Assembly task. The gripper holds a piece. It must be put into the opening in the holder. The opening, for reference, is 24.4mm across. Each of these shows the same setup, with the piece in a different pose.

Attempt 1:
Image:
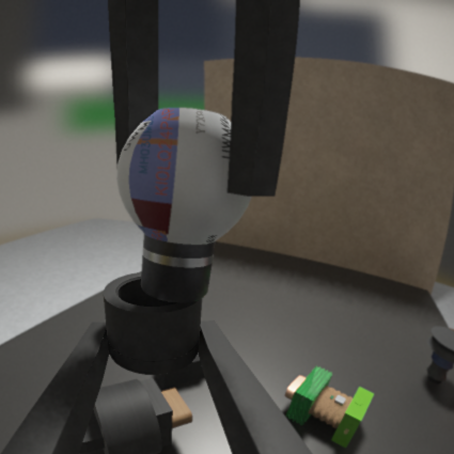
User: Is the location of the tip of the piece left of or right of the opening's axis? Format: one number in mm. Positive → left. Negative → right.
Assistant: -7

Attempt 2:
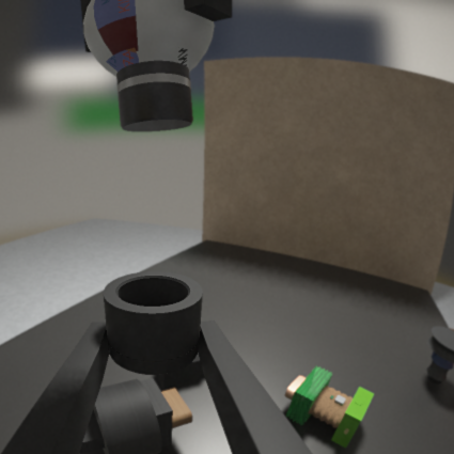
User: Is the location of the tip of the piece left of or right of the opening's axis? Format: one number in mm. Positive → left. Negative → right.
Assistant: -2

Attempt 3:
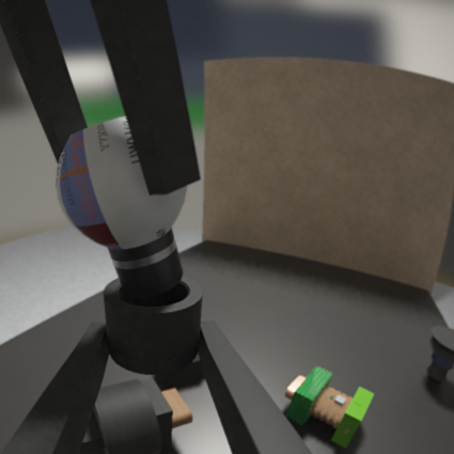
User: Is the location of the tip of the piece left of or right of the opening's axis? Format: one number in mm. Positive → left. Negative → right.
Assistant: 0

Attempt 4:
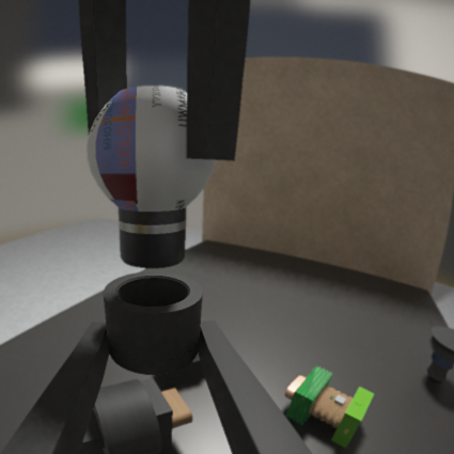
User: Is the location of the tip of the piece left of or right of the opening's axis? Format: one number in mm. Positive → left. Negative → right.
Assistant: 0

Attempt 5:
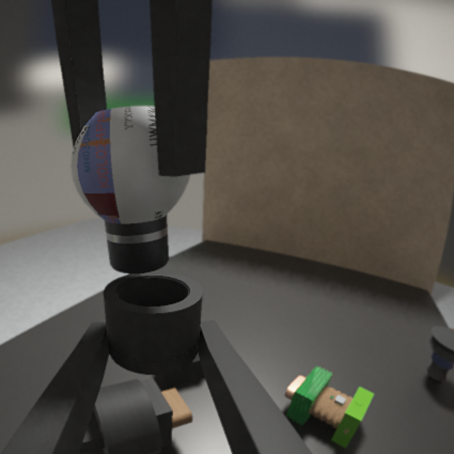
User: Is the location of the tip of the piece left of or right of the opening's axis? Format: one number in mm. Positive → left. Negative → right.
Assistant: 5

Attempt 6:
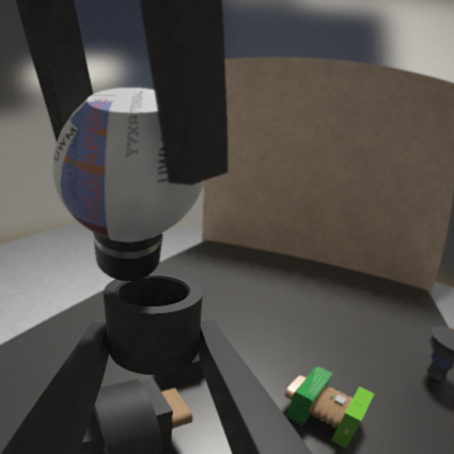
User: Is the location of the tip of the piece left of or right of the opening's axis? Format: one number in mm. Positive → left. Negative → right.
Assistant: 8
